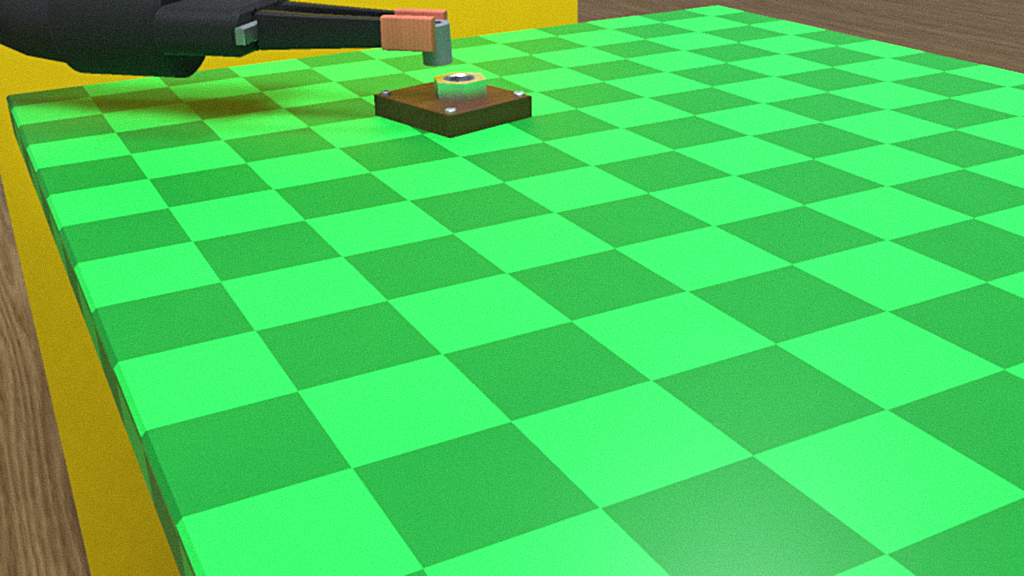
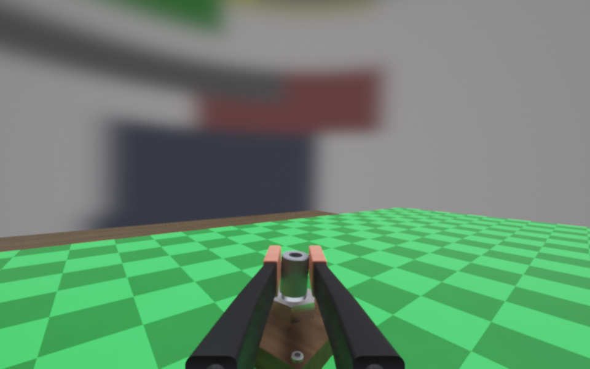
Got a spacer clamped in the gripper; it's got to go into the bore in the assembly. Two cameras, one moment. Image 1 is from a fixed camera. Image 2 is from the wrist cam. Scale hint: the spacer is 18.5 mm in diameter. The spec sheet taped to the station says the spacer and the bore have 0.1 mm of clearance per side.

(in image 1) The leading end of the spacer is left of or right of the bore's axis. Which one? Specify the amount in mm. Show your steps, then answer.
Leading end at (438, 62), bore at (459, 77)
Gap along the axis ≈ 9.2 mm
Pushed straight in, it lands at (438, 77)
Its miss has a component of 20.8 px left
Scale that way ≈ 1.61 px/mm
Offset = 20.8 / 1.61 = 12.9 mm
=> Left, 12.9 mm
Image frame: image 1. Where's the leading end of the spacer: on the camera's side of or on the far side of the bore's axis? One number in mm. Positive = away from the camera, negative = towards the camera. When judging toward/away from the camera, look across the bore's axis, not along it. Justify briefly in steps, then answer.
Image 1: leading end at (438, 62), bore at (459, 77)
Image 2: leading end at (293, 290), bore at (293, 294)
Let g be the gap along the axis, d the offset away from image 1's camera, and s the offset to the right in image 1
s ≈ -12.9 mm
In image 1 it looks 9.8 mm out along the axis: 0.97 g + 0.22 d = 9.8
In image 2 it looks -0.3 mm across the axis (right is positive): -0.96 d - 0.28 s = -0.3
Solving: g = 9.2 mm, d = 4.1 mm
=> 4.1
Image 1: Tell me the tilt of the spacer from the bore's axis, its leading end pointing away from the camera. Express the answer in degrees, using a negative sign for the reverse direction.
2
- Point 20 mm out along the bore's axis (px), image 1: (458, 45)
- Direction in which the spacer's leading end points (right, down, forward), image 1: [0.06, 0.90, 0.43]
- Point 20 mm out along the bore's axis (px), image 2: (294, 267)
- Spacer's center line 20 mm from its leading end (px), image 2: (295, 261)
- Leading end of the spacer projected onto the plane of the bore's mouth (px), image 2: (293, 304)
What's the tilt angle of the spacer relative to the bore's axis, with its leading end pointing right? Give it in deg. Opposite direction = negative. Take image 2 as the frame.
-2
